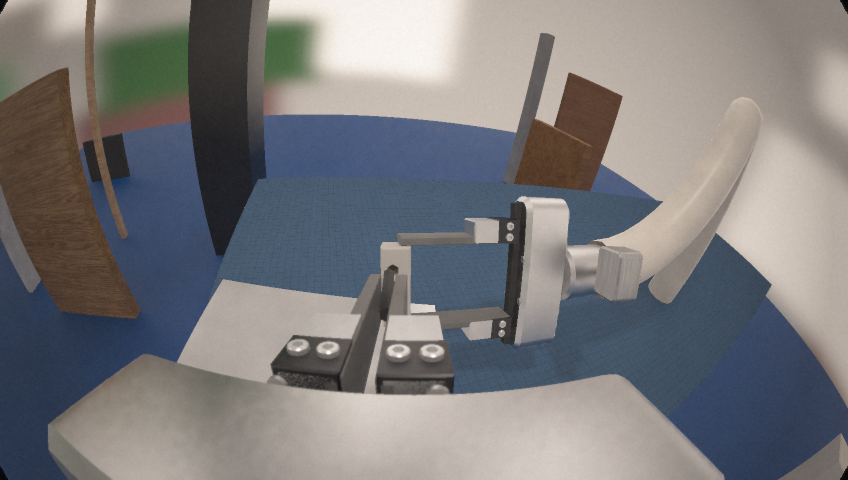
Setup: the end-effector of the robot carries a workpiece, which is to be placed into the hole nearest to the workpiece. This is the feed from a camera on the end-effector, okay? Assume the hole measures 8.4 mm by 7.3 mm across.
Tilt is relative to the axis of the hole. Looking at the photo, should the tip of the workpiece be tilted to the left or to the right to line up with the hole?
To the right.
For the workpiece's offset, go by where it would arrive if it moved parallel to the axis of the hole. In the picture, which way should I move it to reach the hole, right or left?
right
